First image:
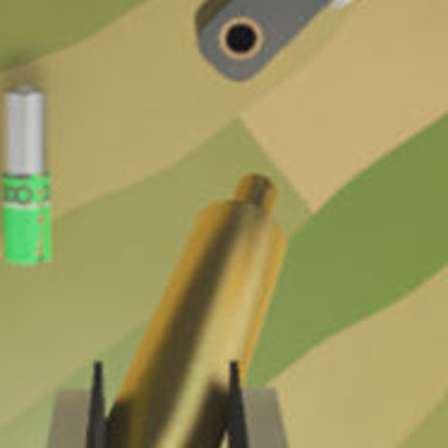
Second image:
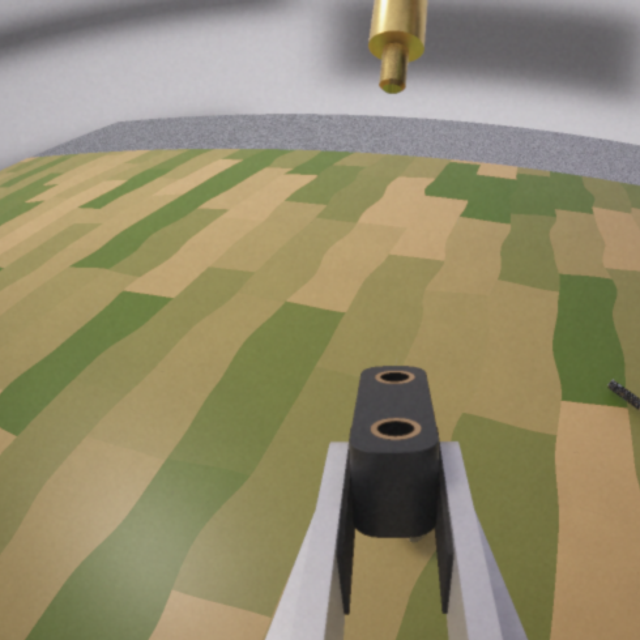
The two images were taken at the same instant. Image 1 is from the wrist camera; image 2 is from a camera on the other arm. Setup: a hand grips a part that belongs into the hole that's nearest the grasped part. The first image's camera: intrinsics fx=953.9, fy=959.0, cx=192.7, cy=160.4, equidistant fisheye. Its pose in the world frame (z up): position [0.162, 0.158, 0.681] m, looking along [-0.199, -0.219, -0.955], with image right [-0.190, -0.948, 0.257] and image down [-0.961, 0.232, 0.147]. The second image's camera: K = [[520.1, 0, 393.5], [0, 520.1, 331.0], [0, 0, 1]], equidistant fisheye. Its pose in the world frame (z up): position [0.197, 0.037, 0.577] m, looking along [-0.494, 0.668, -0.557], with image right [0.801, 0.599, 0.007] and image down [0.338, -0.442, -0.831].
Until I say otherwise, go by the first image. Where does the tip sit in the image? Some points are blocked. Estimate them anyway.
(258, 187)
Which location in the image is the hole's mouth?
(240, 38)
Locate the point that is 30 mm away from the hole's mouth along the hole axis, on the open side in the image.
(256, 92)
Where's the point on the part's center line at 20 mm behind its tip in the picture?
(220, 286)
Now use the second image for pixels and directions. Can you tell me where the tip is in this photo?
(392, 89)
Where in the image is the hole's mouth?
(394, 377)
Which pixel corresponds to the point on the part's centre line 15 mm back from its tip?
(397, 33)
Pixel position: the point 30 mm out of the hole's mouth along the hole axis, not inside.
(393, 231)
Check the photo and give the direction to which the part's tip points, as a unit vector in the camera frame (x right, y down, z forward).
[-0.08, 0.99, -0.11]
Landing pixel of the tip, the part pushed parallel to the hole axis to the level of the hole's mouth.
(394, 371)
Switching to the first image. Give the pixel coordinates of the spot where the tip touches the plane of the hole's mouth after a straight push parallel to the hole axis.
(227, 53)
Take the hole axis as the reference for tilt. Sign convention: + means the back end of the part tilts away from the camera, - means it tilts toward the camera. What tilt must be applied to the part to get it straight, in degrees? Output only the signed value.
-6
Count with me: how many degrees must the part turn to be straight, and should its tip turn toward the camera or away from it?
6 degrees, away from the camera.
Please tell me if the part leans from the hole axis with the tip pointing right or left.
Right
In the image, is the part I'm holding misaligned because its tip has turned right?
Yes
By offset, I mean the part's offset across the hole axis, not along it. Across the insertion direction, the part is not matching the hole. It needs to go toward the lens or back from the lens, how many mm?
Toward the lens, 2 mm.
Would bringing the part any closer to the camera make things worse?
No
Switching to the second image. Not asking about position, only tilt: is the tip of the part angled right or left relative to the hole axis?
Left
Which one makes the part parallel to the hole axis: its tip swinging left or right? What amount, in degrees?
5 degrees right
